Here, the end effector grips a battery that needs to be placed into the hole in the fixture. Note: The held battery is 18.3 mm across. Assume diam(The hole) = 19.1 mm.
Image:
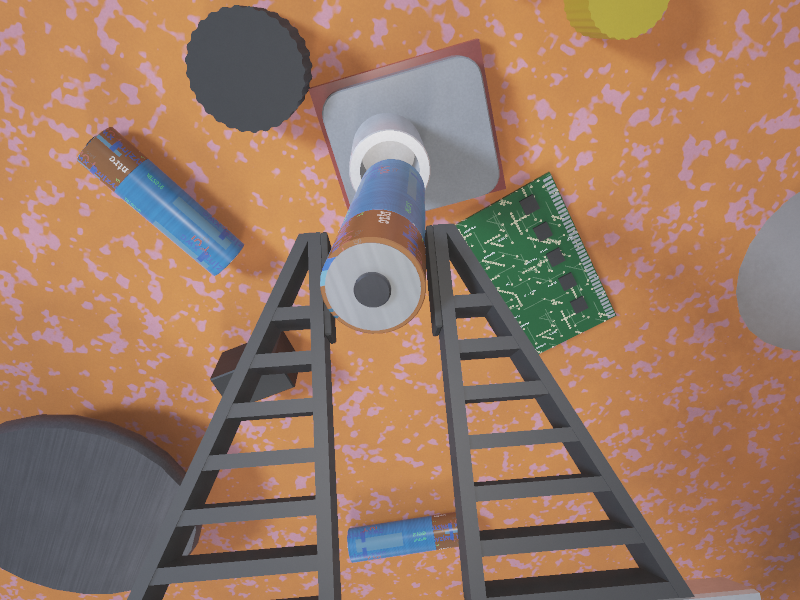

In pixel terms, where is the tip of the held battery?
[392, 191]
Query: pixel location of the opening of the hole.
[389, 171]
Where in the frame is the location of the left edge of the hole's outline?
[359, 171]
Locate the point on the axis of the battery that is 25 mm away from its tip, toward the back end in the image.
[386, 218]
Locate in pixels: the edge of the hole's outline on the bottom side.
[390, 200]
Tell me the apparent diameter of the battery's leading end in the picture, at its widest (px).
66
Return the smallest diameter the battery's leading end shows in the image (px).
64
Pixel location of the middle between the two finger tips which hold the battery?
[377, 236]
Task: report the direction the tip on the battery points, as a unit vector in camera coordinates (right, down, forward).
[0.04, -0.43, 0.90]
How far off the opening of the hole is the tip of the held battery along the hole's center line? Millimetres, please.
Hard to tell from nearly end-on: about 12 to 31 mm. A side view would settle it.
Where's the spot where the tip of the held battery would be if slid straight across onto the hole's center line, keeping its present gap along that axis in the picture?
[392, 192]
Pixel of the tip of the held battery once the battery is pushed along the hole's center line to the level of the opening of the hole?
[389, 171]
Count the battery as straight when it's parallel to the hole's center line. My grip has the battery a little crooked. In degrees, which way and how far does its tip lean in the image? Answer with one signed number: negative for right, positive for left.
-5°
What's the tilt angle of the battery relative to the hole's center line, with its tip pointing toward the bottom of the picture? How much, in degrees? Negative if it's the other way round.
1
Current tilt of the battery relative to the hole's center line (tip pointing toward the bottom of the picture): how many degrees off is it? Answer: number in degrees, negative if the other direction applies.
1
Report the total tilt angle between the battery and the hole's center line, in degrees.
5
